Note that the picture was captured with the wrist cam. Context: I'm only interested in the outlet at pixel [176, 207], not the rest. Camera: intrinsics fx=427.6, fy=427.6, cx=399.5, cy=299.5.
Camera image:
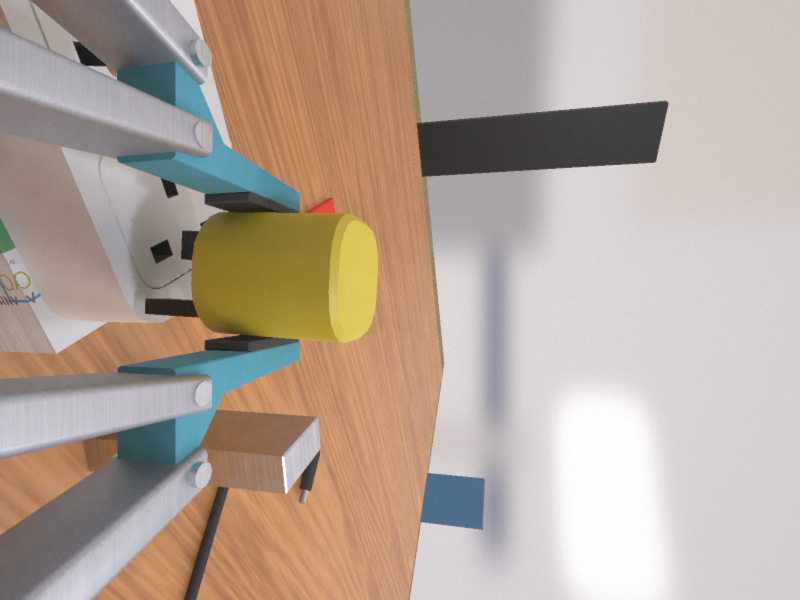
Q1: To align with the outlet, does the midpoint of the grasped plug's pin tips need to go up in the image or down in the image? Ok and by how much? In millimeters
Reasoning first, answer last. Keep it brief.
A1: Tip at (184, 271), outlet at (176, 207)
Gap along the axis ≈ 3.8 mm
Pushed straight in, it lands at (172, 272)
Its miss has a component of 64.7 px down in the image
Scale that way ≈ 3.51 px/mm
Offset = 64.7 / 3.51 = 18.4 mm
So: 18.4 mm up
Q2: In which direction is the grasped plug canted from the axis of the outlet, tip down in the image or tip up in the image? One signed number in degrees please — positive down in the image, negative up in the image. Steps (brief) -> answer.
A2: Tip at (184, 271)
50 mm back along its center line: (350, 279)
If it were straight, that would be at (349, 269)
The difference has a component of 9.6 px down in the image
At about 3.83 px/mm, that's 9.6 / 3.83 = 2.5 mm
Its back end leans asin(2.5 / 50) = 3° that way, so its tip points up in the image
So: -3
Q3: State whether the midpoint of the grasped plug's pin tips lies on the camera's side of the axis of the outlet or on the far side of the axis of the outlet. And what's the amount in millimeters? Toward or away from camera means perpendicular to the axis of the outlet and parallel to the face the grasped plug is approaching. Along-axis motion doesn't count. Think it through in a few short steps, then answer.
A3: Tip at (184, 271), outlet at (176, 207)
Gap along the axis ≈ 3.8 mm
Pushed straight in, it lands at (172, 272)
Its miss has a component of 11.2 px towards the camera
Scale that way ≈ 2.52 px/mm
Offset = 11.2 / 2.52 = 4.4 mm
So: 4.4 mm to the camera's side
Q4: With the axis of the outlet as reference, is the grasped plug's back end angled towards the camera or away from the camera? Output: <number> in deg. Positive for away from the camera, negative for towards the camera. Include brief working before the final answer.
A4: If it were straight, the grasped plug would be seen about 50° from end-on
It's seen about 51° from end-on
Its back end leans 51 - 50 = 1° away from the camera, so its tip points towards the camera
So: 1
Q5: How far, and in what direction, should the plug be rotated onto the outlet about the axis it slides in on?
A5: 26 degrees counterclockwise
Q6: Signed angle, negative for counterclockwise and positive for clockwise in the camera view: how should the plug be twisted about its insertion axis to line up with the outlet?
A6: -26°
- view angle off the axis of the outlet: 50°
